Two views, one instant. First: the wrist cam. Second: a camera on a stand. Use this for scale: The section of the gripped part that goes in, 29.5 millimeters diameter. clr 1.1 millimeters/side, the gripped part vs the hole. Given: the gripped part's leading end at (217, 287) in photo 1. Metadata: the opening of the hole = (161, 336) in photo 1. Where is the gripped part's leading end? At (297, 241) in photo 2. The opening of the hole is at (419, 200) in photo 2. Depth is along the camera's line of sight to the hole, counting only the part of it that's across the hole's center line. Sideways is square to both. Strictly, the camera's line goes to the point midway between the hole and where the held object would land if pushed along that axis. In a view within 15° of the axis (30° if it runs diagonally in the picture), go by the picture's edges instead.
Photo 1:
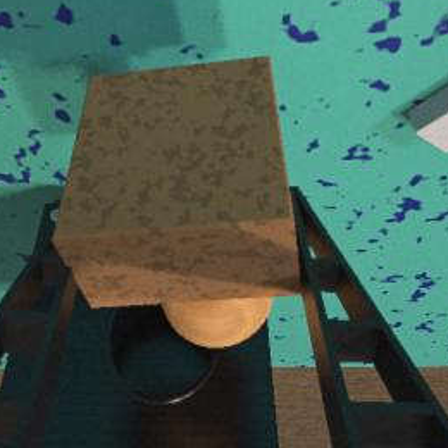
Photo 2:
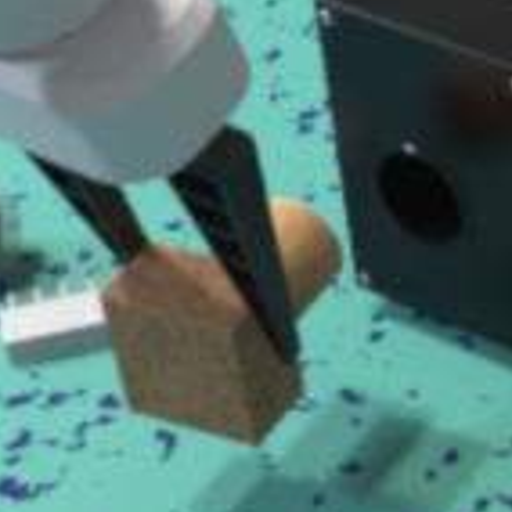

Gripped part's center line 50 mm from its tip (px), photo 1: (183, 167)
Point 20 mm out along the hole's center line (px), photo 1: (159, 306)
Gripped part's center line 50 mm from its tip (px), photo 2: (198, 350)
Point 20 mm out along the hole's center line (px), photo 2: (374, 234)
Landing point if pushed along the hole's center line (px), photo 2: (378, 181)
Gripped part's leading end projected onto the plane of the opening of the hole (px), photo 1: (212, 340)
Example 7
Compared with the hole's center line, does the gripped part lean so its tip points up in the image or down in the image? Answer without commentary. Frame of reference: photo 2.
Up
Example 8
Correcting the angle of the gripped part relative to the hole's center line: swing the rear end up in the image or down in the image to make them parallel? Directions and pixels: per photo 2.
Up
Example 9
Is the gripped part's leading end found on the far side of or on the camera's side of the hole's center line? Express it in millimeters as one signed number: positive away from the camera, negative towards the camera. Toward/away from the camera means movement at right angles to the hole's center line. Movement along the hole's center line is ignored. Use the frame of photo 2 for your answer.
10.3
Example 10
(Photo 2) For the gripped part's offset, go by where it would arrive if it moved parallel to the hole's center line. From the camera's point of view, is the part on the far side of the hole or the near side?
The far side
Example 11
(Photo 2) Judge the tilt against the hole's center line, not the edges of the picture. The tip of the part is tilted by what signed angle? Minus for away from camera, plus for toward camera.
-6.2°
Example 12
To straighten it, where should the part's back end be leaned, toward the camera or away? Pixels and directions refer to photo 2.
It should be leaned away from the camera.
